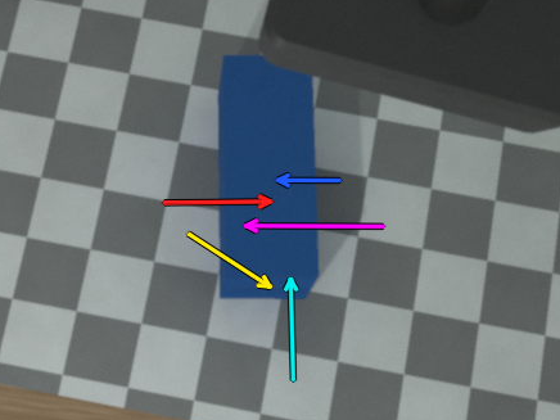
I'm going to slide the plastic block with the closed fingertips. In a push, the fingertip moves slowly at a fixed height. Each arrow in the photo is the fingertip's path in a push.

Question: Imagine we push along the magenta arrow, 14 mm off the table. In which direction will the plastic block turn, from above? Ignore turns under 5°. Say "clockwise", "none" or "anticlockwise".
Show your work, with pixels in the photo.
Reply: The push goes from [382, 226] to [246, 225].
In the photo, it goes mostly left.
The center of mass is at [265, 179]. Projected to the push's height, it's at [263, 184].
The push's line passes below the center of mass.
Pushing left, below the center of mass, turns it clockwise.
Answer: clockwise
